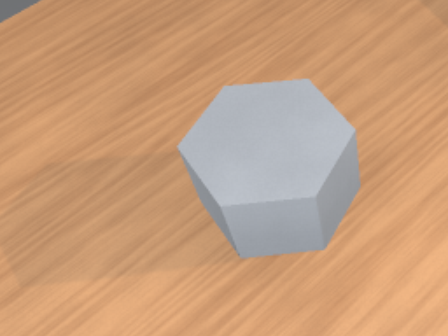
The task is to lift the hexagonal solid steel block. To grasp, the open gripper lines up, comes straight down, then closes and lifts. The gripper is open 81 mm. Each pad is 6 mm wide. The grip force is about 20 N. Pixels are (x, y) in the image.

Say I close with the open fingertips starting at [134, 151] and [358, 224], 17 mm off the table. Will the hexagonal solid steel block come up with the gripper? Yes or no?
Yes
